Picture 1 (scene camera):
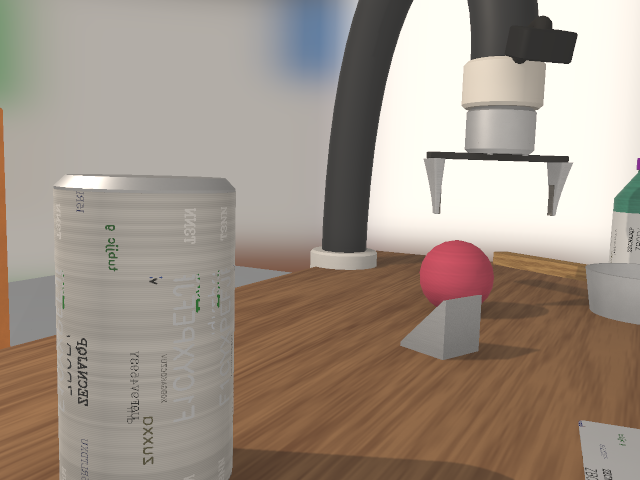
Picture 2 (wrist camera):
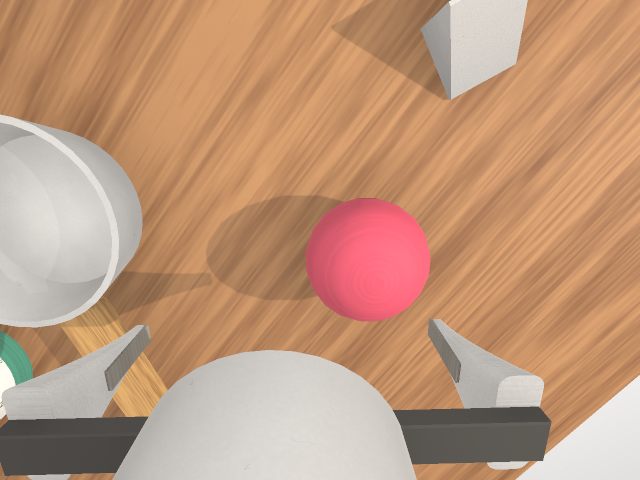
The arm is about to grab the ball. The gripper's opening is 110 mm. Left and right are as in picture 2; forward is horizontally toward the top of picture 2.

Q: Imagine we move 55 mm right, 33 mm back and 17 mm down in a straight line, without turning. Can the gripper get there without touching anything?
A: Yes
